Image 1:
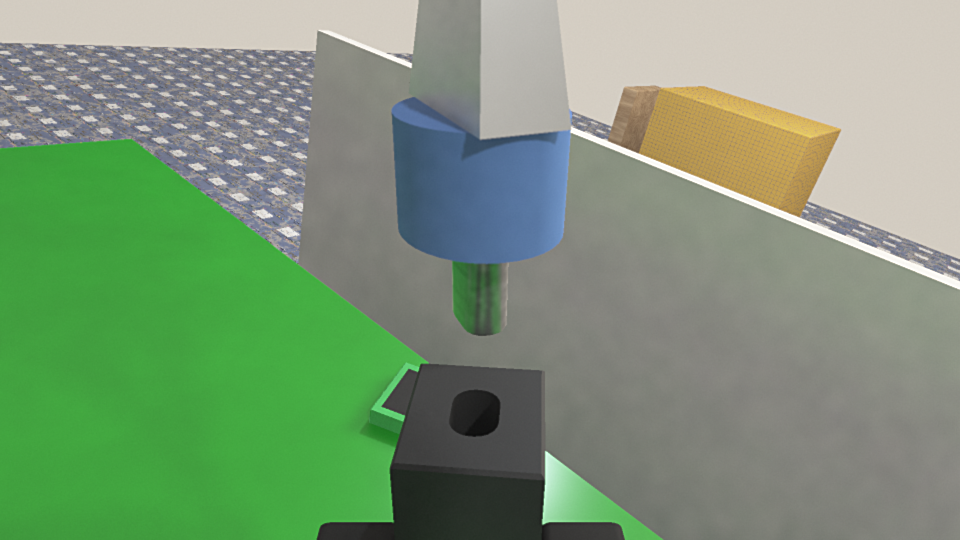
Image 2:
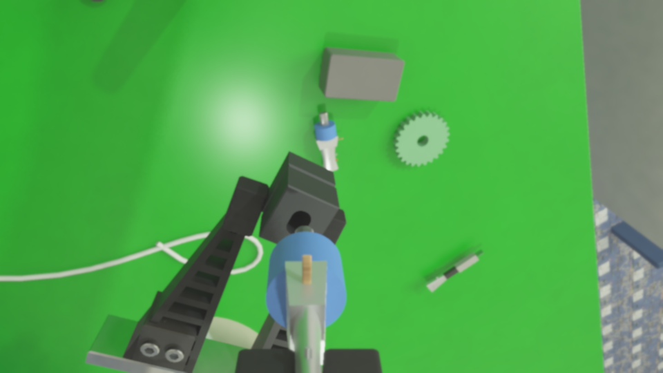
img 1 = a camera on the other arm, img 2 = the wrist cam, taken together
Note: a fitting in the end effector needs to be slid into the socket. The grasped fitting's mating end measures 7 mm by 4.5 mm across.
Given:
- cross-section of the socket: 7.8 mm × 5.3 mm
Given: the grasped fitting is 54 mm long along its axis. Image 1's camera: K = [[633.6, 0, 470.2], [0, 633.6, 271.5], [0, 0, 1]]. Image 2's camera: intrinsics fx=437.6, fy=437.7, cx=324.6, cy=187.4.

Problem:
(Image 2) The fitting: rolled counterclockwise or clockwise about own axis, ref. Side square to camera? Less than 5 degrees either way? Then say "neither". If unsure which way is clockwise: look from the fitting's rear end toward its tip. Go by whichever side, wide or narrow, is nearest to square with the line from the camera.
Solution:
neither
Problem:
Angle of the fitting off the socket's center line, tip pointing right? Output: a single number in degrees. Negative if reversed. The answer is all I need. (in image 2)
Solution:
0
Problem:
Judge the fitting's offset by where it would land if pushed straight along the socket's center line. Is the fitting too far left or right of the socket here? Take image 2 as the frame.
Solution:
right
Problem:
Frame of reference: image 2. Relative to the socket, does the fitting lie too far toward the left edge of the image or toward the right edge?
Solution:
It lies too far toward the right edge.
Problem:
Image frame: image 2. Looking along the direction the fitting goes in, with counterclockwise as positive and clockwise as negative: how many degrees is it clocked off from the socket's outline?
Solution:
27°
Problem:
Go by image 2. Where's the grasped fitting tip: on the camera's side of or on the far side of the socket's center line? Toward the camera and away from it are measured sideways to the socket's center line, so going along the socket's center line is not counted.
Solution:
Camera's side
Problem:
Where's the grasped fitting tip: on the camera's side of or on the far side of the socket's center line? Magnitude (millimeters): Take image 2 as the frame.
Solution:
Camera's side, 2 mm
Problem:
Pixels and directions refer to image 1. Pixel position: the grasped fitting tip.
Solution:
[479, 318]
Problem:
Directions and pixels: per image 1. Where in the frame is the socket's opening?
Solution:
[475, 412]
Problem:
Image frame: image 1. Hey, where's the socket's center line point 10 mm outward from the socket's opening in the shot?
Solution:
[475, 332]
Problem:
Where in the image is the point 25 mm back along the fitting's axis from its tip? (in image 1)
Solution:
[481, 69]
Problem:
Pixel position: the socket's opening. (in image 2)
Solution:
[298, 223]
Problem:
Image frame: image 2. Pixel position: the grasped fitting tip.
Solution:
[304, 237]
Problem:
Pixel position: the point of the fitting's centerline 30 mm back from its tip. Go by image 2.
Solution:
[307, 332]
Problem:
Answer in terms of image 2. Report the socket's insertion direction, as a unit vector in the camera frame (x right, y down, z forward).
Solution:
[-0.06, -0.46, 0.89]
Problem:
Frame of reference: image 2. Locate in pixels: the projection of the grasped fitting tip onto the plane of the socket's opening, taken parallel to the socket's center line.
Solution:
[303, 215]
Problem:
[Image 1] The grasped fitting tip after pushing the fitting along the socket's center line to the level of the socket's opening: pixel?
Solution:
[478, 396]
